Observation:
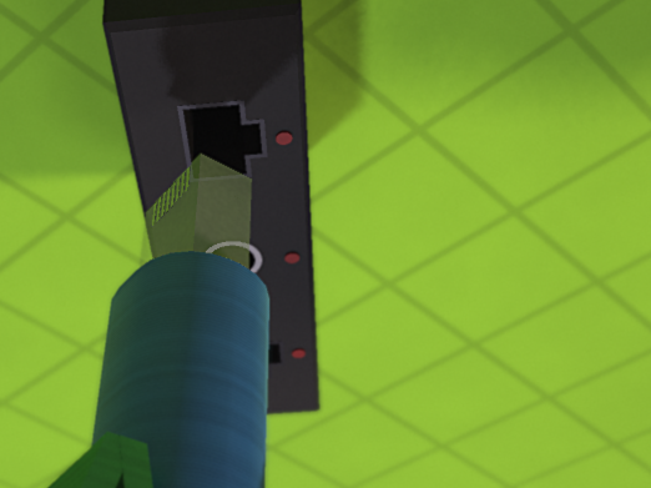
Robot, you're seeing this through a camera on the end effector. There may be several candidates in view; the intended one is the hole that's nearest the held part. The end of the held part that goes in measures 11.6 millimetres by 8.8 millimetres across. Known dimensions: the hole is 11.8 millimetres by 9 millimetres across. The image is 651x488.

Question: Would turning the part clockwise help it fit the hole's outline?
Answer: No.
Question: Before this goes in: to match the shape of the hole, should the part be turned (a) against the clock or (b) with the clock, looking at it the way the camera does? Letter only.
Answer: a
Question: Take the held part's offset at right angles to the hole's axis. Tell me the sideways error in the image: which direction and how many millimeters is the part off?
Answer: Left, 2 mm
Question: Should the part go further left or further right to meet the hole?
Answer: right
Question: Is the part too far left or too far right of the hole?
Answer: left
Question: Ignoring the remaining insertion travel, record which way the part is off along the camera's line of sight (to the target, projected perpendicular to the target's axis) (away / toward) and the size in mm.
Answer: Toward, 6 mm
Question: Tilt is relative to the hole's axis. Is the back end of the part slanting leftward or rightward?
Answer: It slants leftward.
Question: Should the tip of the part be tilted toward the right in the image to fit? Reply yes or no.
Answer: no
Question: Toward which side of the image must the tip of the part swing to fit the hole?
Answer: Left
